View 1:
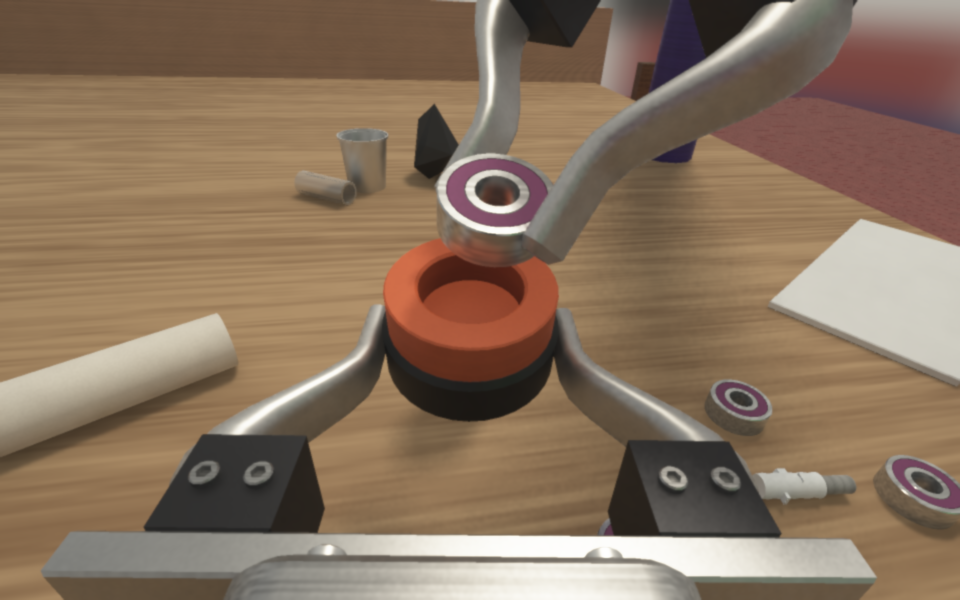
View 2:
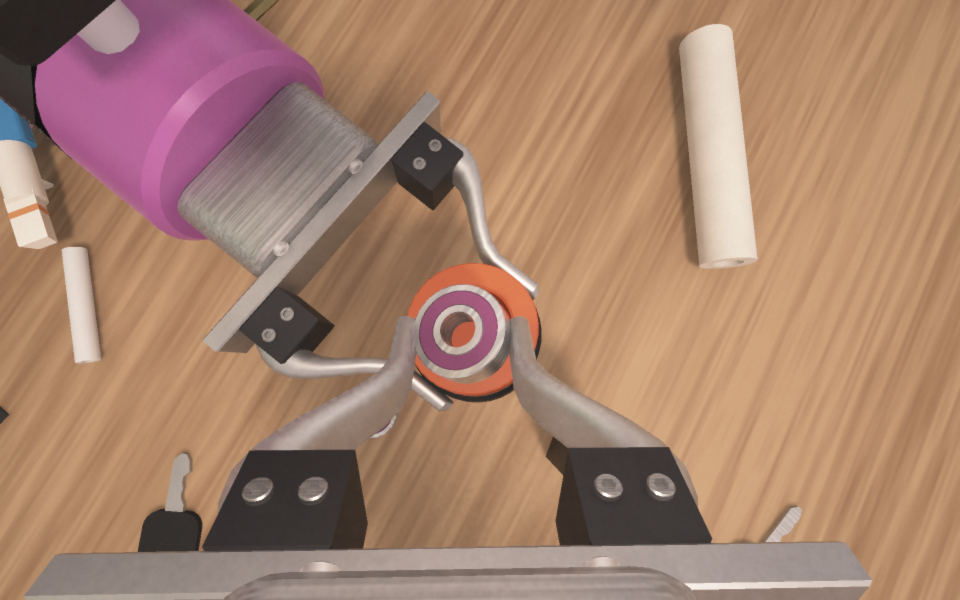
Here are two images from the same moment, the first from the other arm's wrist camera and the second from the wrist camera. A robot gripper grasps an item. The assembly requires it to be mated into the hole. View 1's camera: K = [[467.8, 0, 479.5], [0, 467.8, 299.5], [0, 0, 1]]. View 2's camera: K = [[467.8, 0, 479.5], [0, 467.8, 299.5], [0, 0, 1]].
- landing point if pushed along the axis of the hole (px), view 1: (490, 273)
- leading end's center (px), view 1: (492, 224)
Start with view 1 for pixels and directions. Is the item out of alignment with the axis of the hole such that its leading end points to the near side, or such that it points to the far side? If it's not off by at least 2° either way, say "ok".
far side
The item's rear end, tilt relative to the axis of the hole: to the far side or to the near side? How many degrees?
near side, 11°
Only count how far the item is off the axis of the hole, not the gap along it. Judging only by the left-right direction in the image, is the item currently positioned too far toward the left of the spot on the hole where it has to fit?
No
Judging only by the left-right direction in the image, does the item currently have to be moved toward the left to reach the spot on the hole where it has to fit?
Yes
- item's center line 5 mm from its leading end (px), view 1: (495, 206)
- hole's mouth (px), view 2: (471, 326)
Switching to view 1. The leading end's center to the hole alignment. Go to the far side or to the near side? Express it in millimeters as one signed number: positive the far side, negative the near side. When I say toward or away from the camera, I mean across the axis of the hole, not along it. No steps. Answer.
-4.0
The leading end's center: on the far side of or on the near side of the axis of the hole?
far side
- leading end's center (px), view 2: (468, 338)
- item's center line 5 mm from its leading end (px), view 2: (462, 333)
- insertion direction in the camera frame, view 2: [0.07, 0.24, 0.97]
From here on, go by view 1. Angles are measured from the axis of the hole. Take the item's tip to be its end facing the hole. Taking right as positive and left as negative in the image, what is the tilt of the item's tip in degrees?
-3°
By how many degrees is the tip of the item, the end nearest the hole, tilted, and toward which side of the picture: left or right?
3° to the left
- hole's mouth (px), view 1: (471, 283)
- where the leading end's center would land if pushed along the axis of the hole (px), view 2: (472, 345)
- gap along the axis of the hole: 13.3 mm
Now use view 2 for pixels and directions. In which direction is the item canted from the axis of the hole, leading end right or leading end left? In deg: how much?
right, 11°
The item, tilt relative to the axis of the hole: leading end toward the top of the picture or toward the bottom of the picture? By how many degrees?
down, 5°
